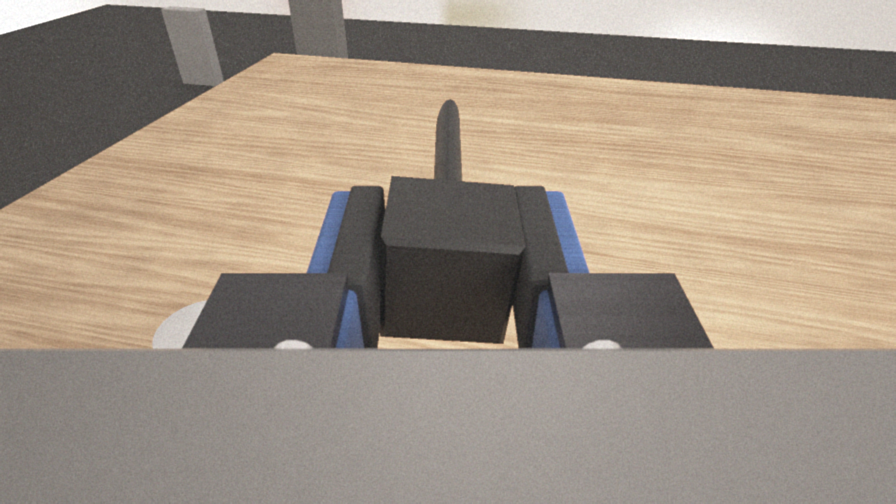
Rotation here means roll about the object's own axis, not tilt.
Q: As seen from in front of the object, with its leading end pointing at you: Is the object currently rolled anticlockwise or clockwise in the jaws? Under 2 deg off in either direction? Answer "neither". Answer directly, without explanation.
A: anticlockwise
